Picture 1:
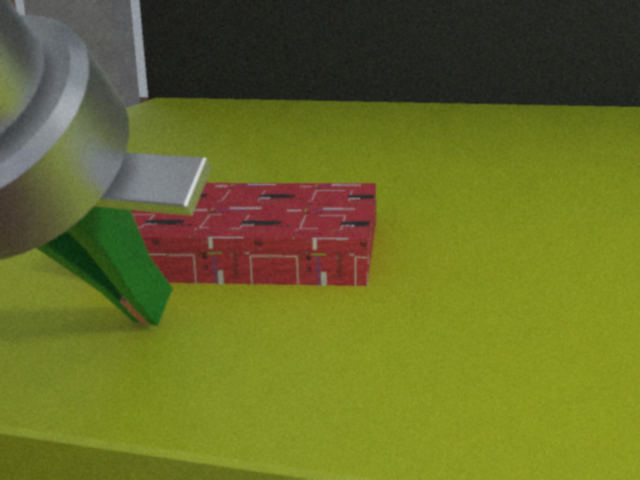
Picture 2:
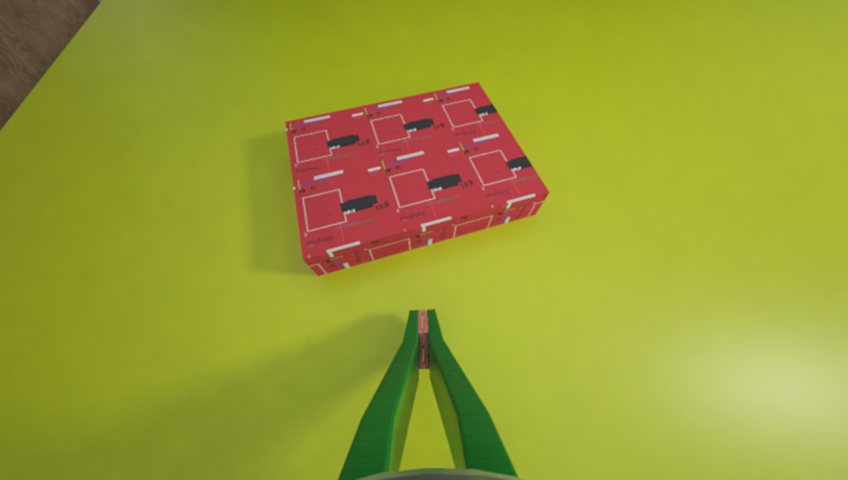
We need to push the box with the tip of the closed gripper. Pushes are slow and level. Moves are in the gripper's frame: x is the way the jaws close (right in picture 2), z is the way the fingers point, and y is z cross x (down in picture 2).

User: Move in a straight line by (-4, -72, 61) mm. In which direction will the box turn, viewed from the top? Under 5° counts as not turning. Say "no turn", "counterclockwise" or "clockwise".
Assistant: no turn
